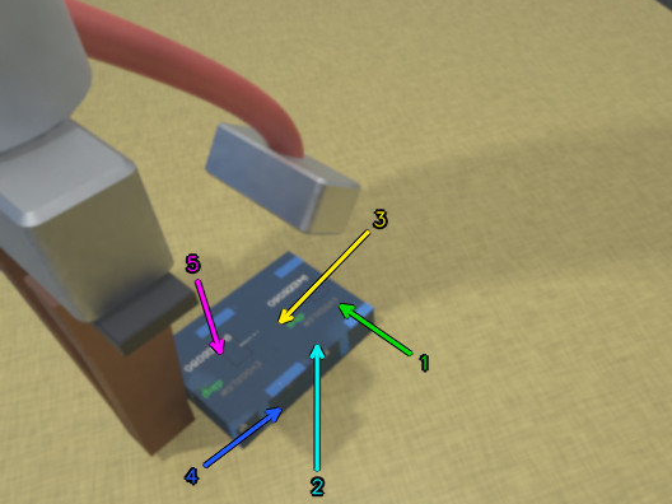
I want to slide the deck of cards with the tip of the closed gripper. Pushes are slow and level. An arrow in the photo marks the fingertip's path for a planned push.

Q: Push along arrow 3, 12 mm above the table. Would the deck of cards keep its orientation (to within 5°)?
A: Yes.
